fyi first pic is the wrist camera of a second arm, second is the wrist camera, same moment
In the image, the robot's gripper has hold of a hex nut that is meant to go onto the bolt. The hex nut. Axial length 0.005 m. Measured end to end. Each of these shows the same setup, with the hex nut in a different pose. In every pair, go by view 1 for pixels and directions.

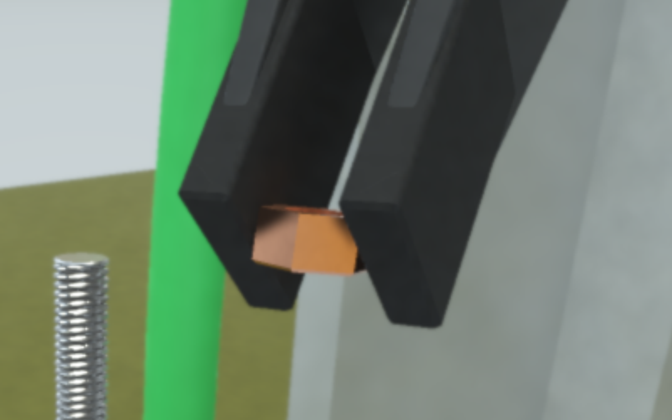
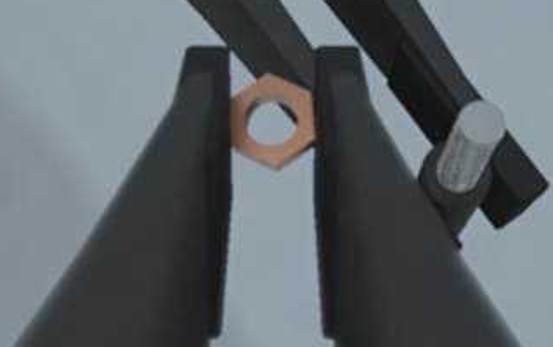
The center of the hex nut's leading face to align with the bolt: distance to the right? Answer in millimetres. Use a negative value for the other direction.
-22.7

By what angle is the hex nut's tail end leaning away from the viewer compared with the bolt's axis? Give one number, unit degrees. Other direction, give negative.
4

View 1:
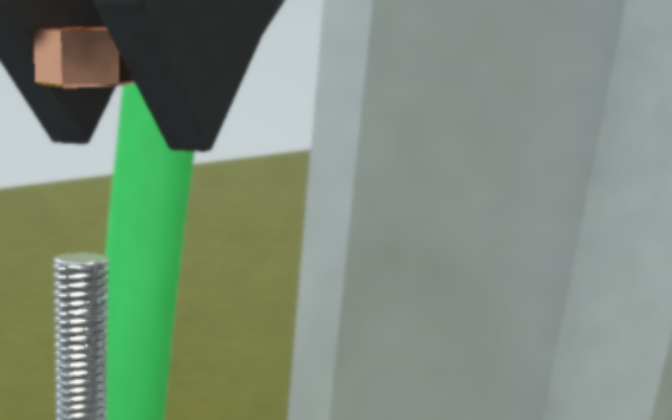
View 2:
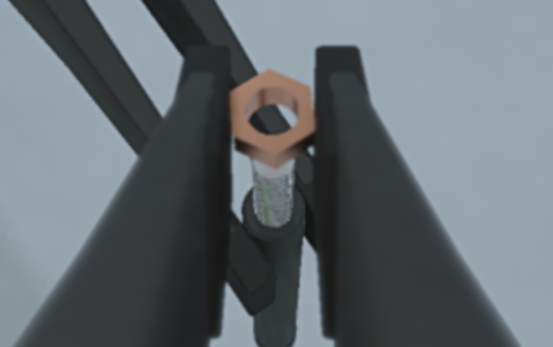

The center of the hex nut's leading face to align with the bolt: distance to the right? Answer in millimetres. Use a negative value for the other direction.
-1.0

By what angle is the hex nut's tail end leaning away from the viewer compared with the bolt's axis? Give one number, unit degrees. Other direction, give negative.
-2

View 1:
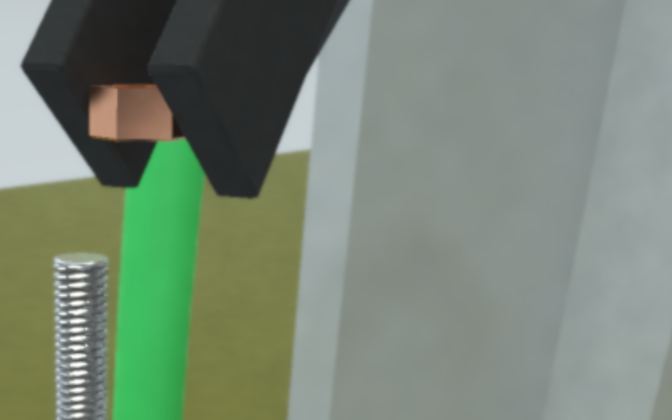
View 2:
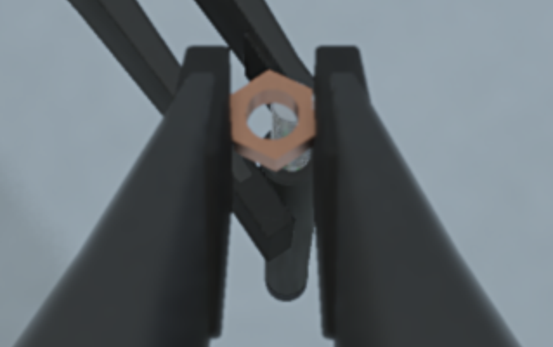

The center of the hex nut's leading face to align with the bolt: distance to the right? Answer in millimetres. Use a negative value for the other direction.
-6.3

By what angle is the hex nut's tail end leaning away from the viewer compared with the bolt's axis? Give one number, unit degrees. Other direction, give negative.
0

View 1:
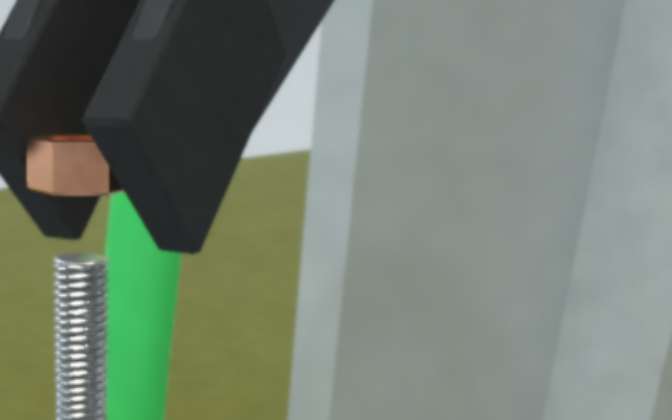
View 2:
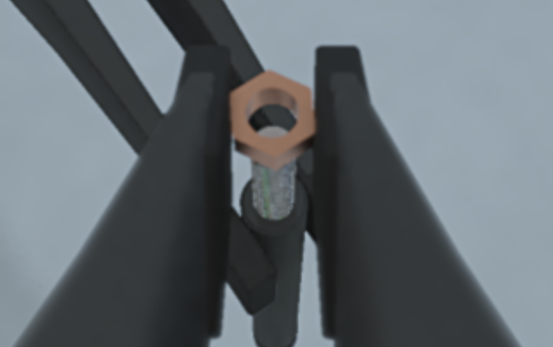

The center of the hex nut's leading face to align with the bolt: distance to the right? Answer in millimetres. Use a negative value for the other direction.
0.0

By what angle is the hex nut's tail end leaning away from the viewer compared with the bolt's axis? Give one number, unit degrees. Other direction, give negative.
0

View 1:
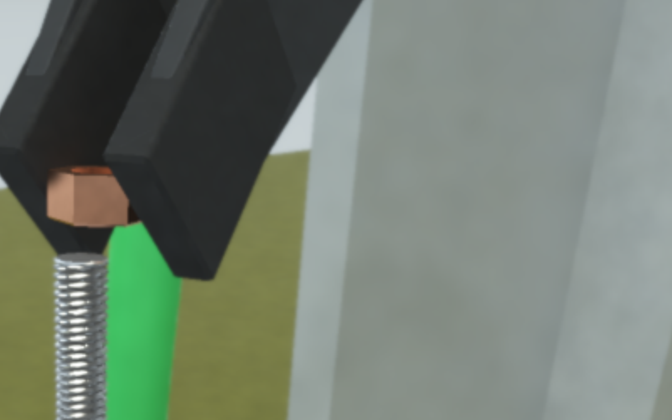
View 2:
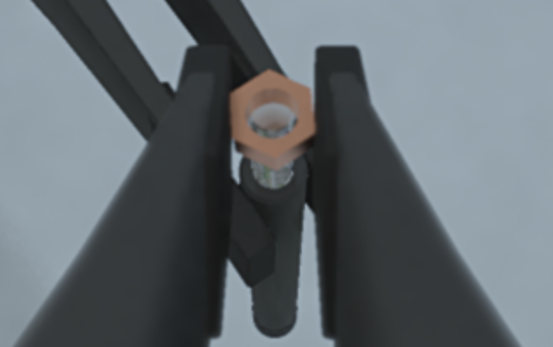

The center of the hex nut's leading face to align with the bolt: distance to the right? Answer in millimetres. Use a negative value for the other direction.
-1.9

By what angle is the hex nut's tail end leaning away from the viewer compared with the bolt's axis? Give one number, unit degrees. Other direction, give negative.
0

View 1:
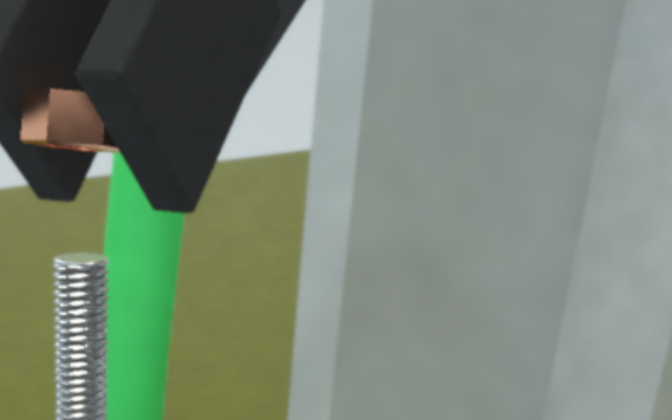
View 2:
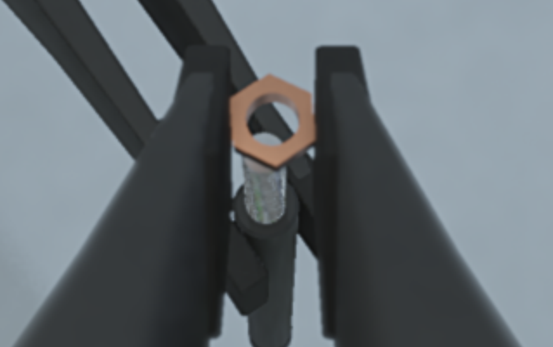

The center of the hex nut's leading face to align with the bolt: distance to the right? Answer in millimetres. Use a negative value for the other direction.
0.7

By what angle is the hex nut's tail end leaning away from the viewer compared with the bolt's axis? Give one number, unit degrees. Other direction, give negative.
8
